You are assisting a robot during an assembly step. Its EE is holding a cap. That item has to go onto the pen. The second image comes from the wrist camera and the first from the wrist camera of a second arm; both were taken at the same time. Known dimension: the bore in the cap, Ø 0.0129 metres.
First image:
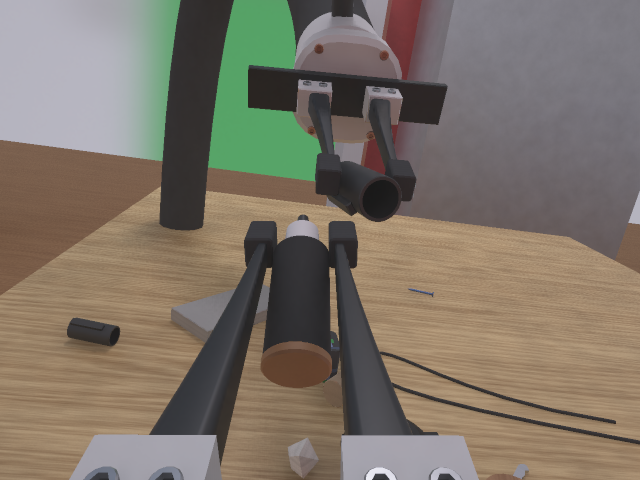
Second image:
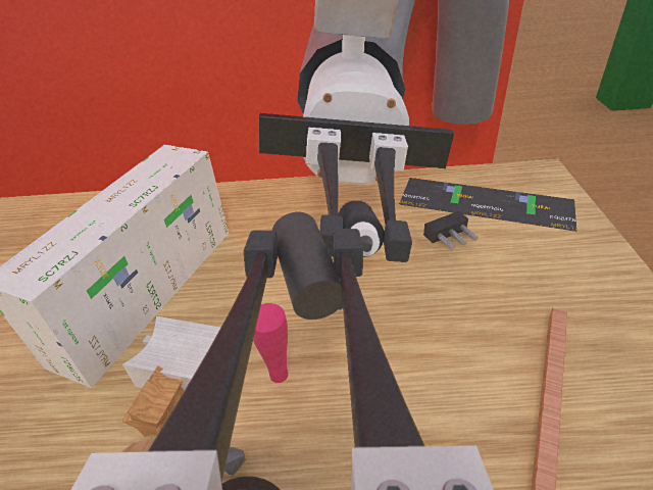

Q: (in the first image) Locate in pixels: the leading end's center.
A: (380, 199)

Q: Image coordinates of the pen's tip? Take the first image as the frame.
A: (303, 218)

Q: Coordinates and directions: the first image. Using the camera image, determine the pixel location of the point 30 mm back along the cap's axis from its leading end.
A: (348, 182)

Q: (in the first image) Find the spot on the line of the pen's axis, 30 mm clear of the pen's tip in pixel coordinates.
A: (305, 166)

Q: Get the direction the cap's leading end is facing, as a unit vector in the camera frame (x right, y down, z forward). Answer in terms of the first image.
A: [0.29, 0.30, -0.91]

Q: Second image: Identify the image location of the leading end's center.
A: (294, 230)

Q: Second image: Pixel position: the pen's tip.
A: (367, 247)

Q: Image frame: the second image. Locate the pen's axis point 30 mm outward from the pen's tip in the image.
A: (377, 274)

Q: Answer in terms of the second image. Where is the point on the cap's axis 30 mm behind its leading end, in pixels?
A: (317, 293)

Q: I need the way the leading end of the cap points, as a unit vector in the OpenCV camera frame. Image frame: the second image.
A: [-0.27, -0.62, 0.74]

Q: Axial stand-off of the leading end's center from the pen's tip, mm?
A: 4 mm

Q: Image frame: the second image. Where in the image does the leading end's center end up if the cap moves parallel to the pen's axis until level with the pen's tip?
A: (294, 227)

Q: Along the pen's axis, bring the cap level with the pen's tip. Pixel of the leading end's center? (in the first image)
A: (381, 206)

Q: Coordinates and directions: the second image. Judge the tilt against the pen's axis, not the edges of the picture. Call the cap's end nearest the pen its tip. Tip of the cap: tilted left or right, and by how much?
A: Left by 15°

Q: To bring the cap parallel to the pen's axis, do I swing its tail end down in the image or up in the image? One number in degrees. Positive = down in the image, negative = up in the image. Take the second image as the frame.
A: -25

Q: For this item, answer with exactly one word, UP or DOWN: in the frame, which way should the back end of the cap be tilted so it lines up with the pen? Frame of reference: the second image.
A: UP

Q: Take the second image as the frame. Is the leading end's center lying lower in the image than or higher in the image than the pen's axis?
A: Higher

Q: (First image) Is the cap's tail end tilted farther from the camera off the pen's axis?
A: Yes

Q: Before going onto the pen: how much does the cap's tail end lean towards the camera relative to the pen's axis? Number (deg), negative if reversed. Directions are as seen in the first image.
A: -24
